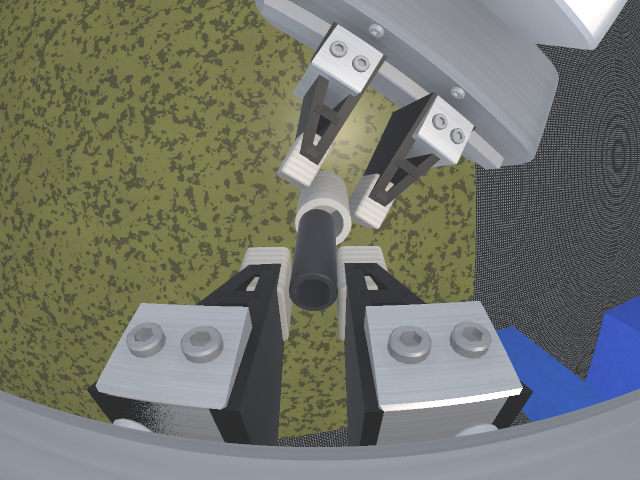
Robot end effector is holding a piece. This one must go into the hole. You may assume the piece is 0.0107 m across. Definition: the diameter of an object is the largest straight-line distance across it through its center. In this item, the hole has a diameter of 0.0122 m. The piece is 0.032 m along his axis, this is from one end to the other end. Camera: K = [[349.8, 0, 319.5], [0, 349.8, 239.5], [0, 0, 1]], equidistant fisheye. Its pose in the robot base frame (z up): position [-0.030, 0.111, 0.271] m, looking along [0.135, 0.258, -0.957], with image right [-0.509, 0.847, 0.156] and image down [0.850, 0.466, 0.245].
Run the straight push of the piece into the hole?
Not yet. Shift the piece 1.8 mm right. Then guide it straight in.

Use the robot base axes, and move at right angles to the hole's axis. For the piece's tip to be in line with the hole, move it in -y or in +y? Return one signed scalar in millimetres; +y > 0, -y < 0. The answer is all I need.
1.7

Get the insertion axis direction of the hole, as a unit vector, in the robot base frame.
[-0.32, 0.00, -0.95]

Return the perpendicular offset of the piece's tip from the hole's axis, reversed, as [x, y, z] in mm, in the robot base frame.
[-0.7, 1.7, 0.2]

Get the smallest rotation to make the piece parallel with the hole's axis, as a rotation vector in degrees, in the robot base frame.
[0, 0, 0]

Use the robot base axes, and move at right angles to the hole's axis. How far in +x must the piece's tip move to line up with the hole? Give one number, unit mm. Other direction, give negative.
-0.7
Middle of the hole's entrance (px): (323, 224)
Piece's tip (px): (317, 225)
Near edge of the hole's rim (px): (323, 205)
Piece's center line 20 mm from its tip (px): (314, 264)
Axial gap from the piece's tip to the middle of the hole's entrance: 1.5 mm
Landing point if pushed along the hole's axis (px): (317, 223)
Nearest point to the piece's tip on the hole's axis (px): (323, 226)
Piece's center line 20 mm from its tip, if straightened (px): (315, 263)
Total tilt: 0.4°
